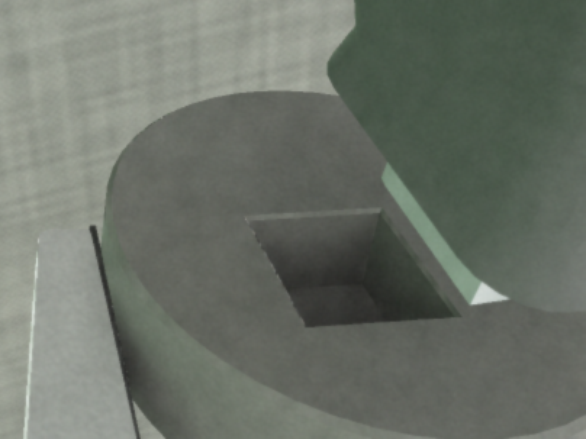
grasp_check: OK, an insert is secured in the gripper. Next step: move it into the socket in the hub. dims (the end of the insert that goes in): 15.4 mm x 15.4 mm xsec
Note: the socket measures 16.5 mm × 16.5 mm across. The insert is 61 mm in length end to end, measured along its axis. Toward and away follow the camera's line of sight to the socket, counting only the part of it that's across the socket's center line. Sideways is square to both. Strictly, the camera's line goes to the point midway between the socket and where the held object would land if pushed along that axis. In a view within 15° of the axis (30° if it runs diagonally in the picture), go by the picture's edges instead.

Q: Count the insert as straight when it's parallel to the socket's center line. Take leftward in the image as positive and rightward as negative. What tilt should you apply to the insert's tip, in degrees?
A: -4.9°

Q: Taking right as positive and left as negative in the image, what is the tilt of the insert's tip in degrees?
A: -4.9°

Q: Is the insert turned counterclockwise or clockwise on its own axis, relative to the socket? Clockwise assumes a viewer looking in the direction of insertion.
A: Counterclockwise

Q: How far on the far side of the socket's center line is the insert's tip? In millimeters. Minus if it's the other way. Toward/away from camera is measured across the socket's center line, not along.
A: -4.3

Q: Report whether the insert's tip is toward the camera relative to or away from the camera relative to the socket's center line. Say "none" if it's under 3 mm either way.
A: Toward

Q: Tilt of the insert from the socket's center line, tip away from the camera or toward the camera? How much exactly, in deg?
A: Away, 7.0°

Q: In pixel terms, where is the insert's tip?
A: (492, 232)

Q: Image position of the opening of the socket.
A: (346, 263)

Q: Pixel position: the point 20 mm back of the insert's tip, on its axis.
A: (563, 84)

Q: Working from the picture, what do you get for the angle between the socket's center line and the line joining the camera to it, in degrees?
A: 49.9°

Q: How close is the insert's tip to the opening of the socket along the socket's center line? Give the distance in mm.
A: 14.0 mm

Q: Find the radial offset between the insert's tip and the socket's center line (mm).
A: 13.1 mm
